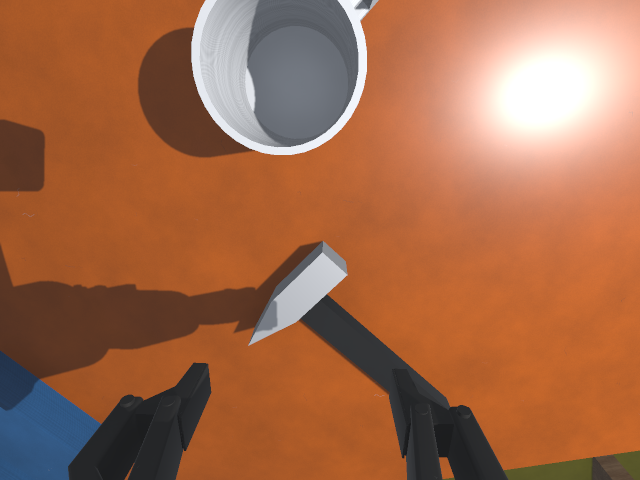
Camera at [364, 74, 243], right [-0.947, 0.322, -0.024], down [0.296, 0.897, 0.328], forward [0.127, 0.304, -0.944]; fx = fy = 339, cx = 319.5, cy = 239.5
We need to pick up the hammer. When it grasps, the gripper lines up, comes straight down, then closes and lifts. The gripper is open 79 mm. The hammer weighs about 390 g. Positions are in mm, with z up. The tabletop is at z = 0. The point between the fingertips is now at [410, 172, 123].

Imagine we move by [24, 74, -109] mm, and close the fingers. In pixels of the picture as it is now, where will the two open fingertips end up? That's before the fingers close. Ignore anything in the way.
[265, 360] and [362, 362]

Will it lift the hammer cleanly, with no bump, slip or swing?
No

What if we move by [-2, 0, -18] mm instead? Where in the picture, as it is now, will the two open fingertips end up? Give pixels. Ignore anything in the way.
[226, 350] and [388, 355]

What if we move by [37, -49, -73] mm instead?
[161, 246] and [289, 249]

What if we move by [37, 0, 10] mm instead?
[123, 415] and [309, 421]

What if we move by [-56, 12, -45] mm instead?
[338, 312] and [481, 316]

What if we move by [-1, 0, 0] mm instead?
[211, 377] and [391, 383]

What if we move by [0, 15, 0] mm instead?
[223, 403] and [398, 408]

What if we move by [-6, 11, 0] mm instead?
[231, 393] and [409, 398]

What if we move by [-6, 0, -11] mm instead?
[229, 358] and [399, 363]
